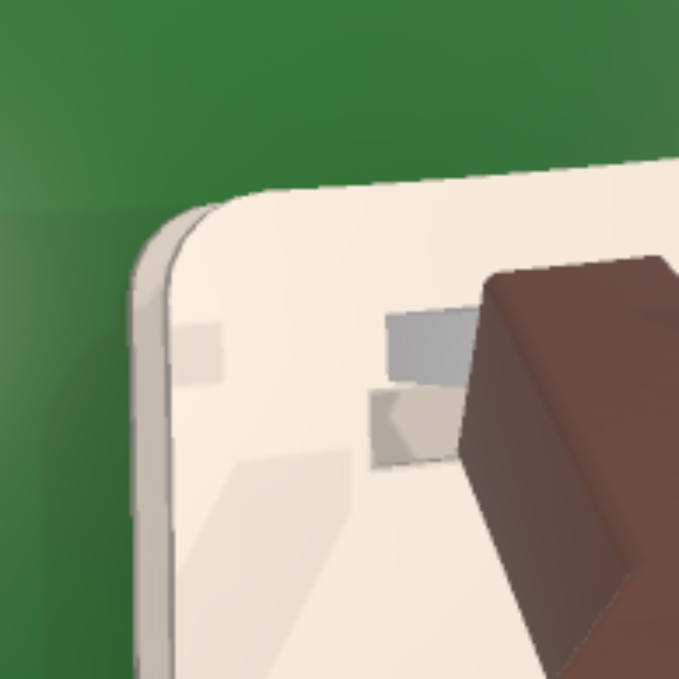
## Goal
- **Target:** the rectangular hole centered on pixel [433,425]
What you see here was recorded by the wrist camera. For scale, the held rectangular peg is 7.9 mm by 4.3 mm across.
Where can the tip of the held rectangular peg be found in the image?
[445, 342]
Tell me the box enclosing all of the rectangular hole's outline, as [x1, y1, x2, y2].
[371, 382, 493, 468]
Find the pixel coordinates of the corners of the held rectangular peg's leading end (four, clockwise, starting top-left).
[385, 314], [501, 303], [504, 369], [387, 381]
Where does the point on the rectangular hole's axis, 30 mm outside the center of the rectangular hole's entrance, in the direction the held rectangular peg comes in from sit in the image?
[607, 453]
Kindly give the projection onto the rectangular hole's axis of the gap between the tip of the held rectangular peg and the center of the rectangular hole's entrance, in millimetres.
15.1 mm
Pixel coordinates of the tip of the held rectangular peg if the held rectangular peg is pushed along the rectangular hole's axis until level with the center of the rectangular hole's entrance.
[374, 339]
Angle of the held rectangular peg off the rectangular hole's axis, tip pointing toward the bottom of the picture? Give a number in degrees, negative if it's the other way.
+1
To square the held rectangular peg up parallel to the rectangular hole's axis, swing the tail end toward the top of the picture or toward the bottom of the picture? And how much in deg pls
Down, 1 degree
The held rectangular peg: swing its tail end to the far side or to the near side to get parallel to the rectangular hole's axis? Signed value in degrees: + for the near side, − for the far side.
+2
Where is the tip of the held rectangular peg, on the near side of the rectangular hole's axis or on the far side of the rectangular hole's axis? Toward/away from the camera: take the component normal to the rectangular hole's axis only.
Near side
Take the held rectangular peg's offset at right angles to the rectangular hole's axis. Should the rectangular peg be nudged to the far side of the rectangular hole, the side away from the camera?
Yes
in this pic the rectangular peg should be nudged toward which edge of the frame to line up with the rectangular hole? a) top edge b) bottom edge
b
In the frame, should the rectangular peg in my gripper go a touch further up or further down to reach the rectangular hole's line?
down
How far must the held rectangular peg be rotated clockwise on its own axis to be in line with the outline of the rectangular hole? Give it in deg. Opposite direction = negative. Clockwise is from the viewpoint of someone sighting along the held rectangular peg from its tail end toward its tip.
0
